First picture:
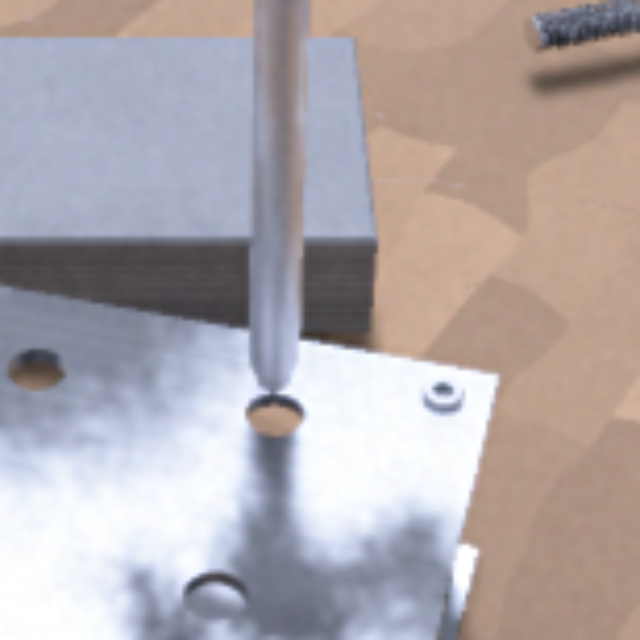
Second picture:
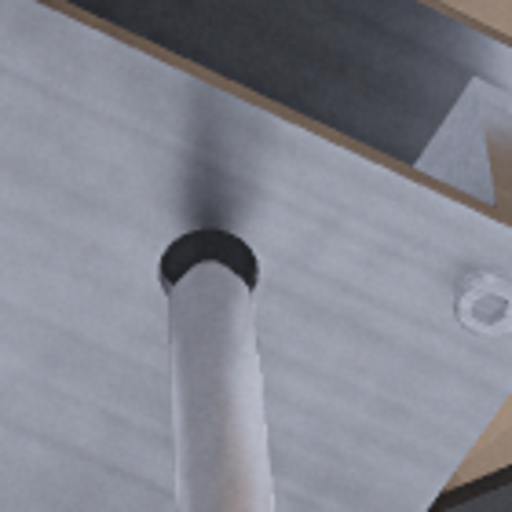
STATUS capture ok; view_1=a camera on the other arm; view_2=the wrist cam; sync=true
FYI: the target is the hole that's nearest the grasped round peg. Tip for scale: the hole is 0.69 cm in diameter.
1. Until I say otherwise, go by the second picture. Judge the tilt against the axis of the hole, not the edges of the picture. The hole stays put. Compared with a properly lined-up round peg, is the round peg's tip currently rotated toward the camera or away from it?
The tip is rotated 8° away from the camera.
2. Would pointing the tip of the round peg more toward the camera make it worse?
No
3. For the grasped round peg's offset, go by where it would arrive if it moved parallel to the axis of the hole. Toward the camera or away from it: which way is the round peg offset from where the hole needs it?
Toward
